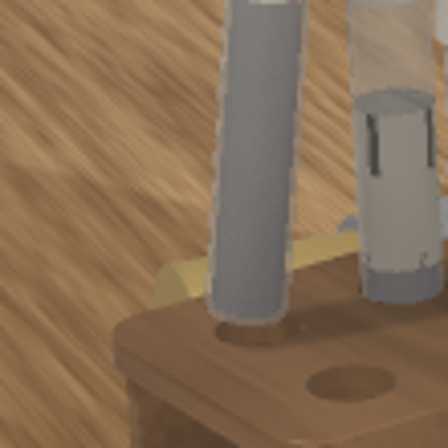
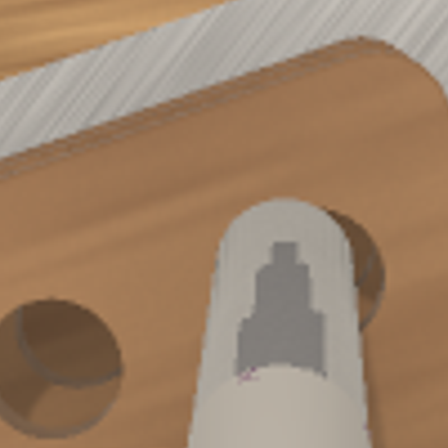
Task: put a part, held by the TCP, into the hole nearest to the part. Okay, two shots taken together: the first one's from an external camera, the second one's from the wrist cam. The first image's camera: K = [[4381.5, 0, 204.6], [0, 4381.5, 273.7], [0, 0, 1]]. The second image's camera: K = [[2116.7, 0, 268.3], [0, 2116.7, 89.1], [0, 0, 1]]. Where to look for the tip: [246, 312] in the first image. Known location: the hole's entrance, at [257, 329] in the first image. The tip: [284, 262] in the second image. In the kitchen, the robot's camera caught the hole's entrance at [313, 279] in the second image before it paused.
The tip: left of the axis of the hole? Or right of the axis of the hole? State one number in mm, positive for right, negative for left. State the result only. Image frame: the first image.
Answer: -2
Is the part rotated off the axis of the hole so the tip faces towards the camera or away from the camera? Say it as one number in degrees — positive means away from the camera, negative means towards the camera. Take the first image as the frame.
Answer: -1
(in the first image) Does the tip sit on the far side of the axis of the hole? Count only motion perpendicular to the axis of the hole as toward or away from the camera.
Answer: No
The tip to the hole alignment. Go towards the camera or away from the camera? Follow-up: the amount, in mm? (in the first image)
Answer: 3 mm away
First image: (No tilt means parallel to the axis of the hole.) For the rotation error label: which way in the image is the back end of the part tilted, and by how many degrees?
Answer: Right, 7°
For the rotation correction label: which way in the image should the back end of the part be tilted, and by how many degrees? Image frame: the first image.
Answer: Left, 7°
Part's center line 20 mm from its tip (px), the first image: [255, 179]
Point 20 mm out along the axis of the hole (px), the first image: [249, 198]
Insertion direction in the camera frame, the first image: [0.07, 0.93, 0.37]
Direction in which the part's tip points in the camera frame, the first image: [-0.06, 0.93, 0.35]
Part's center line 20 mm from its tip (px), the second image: [282, 329]
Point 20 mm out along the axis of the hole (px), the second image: [316, 315]
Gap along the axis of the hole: 4 mm
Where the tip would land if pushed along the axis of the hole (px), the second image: [284, 256]
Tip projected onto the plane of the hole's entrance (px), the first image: [247, 338]
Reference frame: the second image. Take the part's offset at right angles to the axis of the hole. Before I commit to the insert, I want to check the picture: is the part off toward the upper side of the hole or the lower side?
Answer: It's off toward the upper side in the picture.
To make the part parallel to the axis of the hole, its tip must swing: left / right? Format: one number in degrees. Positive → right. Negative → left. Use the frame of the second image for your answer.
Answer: 0
